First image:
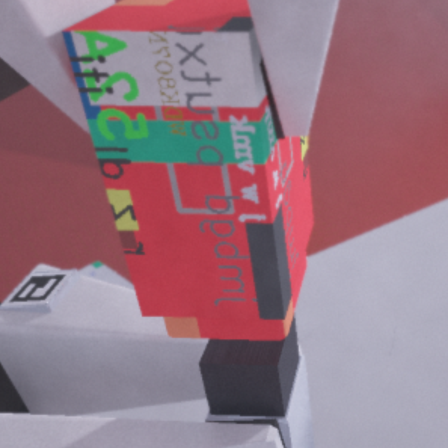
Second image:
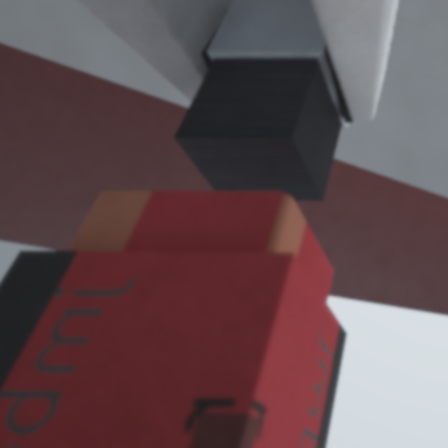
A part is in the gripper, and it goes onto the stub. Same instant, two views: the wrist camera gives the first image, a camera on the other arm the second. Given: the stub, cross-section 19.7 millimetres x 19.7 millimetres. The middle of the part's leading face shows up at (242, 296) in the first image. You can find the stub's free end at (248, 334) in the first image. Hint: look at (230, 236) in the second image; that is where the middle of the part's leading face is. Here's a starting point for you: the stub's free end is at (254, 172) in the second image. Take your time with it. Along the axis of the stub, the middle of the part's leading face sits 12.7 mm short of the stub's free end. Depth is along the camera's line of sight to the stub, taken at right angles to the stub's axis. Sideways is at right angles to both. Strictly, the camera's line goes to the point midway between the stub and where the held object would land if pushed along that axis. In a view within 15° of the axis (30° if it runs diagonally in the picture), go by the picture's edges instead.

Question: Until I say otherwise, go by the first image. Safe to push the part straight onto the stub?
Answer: Yes. It's lined up and straight, so push it straight on.
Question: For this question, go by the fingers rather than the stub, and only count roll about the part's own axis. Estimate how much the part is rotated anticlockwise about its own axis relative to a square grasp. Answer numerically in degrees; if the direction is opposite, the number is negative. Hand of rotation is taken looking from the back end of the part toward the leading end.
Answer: 0
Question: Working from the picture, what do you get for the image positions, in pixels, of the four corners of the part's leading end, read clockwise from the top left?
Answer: (206, 259), (308, 261), (286, 341), (164, 338)
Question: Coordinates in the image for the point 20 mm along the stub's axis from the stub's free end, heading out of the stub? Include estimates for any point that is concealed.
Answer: (238, 274)
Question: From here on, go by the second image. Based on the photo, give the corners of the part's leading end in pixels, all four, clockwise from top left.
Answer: (94, 188), (290, 190), (336, 273), (184, 271)
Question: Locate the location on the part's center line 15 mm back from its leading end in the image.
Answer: (196, 329)
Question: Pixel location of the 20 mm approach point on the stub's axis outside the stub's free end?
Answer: (215, 278)
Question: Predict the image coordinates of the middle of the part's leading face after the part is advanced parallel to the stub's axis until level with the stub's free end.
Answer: (254, 172)
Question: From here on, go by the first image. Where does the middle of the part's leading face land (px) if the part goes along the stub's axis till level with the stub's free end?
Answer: (248, 334)
